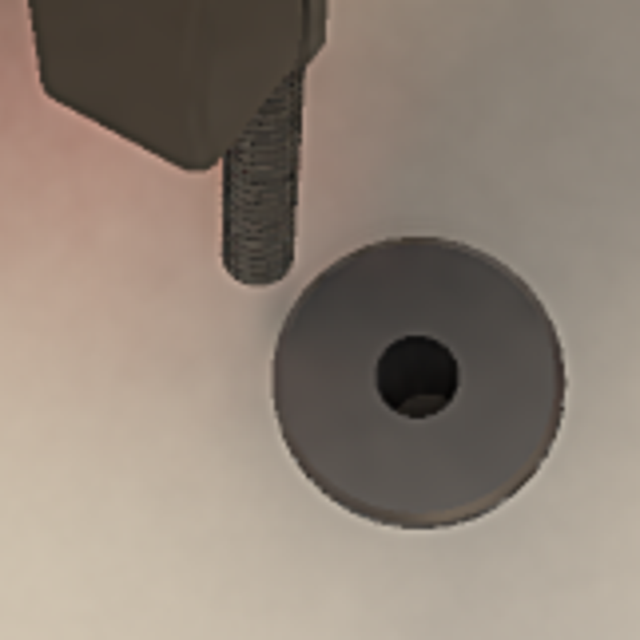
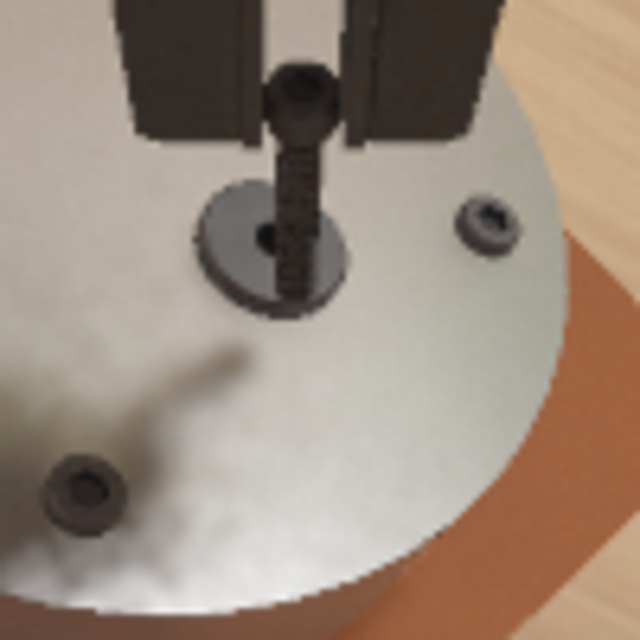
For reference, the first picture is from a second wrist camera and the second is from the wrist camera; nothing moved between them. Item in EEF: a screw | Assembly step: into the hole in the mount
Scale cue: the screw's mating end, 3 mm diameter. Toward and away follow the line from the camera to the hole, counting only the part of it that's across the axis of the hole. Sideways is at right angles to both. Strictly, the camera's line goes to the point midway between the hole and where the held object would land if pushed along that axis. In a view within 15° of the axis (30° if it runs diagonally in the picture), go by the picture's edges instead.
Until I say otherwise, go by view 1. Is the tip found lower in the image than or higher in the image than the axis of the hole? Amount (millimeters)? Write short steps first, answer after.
Tip at (257, 257), hole at (417, 376)
Gap along the axis ≈ 4.4 mm
Pushed straight in, it lands at (267, 280)
Its miss has a component of 99.6 px up in the image
Scale that way ≈ 23.75 px/mm
Offset = 99.6 / 23.75 = 4.2 mm
Answer: Higher, 4.2 mm
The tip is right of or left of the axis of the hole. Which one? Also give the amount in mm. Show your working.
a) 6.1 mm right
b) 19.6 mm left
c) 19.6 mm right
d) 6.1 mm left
Tip at (257, 257), hole at (417, 376)
Gap along the axis ≈ 4.4 mm
Pushed straight in, it lands at (267, 280)
Its miss has a component of 148.3 px left
Scale that way ≈ 24.28 px/mm
Offset = 148.3 / 24.28 = 6.1 mm
Answer: d
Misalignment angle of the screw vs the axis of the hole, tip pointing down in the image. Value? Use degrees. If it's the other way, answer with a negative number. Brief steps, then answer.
Tip at (257, 257)
10 mm back along its center line: (262, 118)
If it were straight, that would be at (232, 196)
The difference has a component of 81.8 px up in the image
At about 26.16 px/mm, that's 81.8 / 26.16 = 3.1 mm
Its rear end leans asin(3.1 / 10) = 18° that way, so its tip points down in the image
Answer: +18
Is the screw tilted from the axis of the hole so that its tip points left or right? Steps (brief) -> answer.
Tip at (257, 257)
10 mm back along its center line: (262, 118)
If it were straight, that would be at (232, 196)
The difference has a component of 29.1 px right
At about 27.13 px/mm, that's 29.1 / 27.13 = 1.1 mm
Its rear end leans asin(1.1 / 10) = 6° that way, so its tip points left
Answer: Left
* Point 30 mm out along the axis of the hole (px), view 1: (381, 200)
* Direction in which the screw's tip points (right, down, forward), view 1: [0.00, 0.56, 0.83]
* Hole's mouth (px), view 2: (276, 240)
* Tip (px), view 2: (294, 288)
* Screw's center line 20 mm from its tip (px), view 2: (301, 116)
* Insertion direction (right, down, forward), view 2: [-0.32, 0.59, 0.74]
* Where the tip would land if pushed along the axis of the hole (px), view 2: (274, 321)
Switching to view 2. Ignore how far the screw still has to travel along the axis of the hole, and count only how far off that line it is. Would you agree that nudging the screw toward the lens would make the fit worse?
Yes
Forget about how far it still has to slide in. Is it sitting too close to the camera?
Yes
